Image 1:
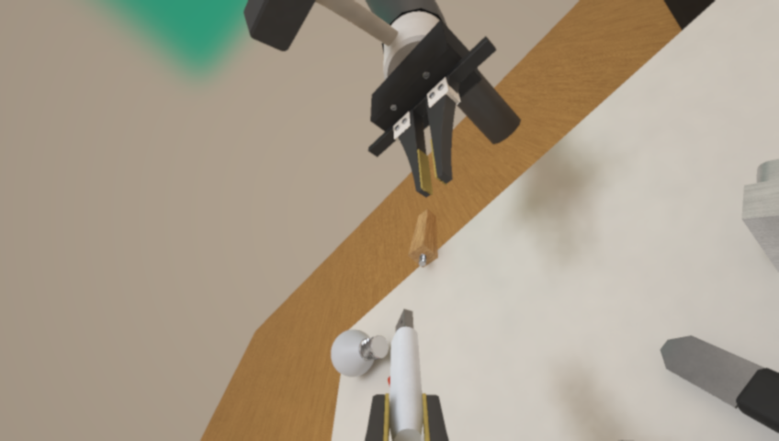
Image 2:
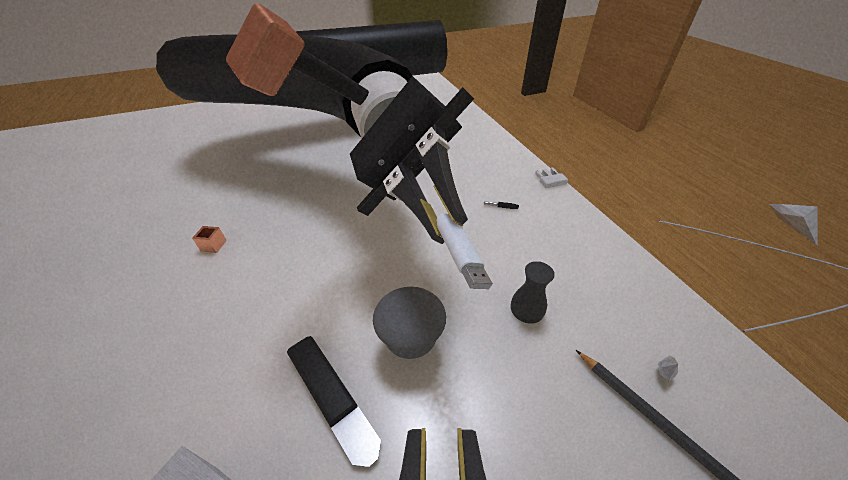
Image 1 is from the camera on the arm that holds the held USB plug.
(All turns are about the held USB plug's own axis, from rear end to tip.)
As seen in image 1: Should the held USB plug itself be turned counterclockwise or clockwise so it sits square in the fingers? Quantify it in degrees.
Counterclockwise, 20.8°

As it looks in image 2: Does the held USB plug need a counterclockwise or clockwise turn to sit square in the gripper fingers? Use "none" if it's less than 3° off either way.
Clockwise

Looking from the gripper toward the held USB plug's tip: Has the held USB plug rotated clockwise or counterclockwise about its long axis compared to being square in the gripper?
Clockwise

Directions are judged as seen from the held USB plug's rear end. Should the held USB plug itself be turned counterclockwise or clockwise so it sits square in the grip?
Counterclockwise
